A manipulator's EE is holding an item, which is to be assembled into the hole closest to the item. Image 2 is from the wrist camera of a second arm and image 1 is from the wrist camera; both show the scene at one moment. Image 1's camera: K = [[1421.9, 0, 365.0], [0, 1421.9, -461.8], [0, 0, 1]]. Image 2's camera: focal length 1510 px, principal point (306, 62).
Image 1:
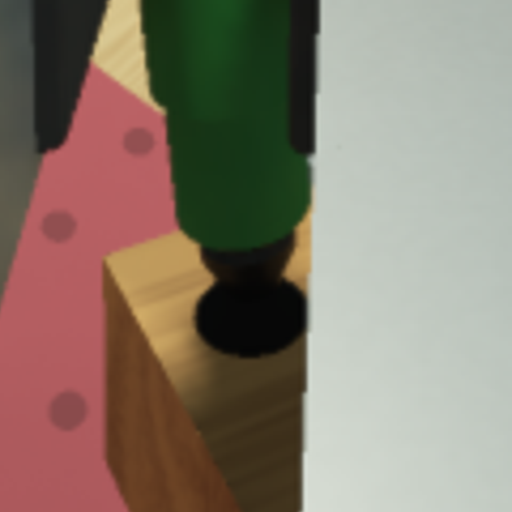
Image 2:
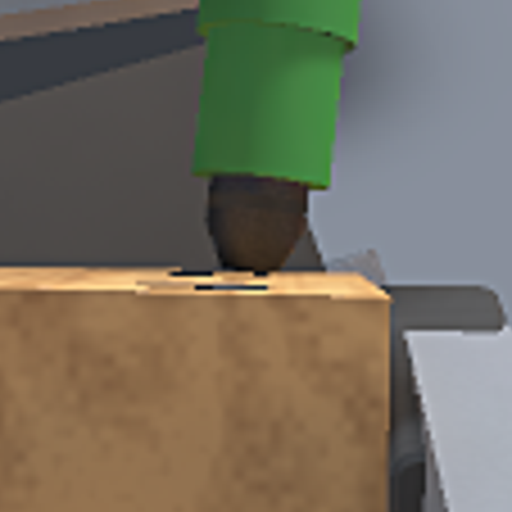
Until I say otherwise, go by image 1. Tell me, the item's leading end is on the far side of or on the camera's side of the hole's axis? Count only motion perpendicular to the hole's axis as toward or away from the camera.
far side
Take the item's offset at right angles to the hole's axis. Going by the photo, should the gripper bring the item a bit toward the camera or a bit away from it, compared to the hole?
A bit toward the camera, 3.1 mm.
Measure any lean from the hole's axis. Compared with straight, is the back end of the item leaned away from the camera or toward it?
Away from the camera
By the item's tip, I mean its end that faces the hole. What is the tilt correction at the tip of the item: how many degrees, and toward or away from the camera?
3° away from the camera
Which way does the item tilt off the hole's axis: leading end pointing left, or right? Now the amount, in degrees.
right, 6 degrees
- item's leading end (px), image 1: (252, 283)
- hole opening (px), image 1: (251, 312)
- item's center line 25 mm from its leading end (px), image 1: (225, 31)
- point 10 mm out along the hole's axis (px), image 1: (253, 214)
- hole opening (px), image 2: (218, 275)
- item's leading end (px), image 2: (249, 271)
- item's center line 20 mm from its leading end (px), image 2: (275, 48)
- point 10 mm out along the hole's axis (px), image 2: (221, 162)
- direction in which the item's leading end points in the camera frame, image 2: [-0.11, 0.98, -0.18]
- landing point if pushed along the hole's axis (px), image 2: (249, 276)
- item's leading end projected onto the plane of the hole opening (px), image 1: (252, 287)
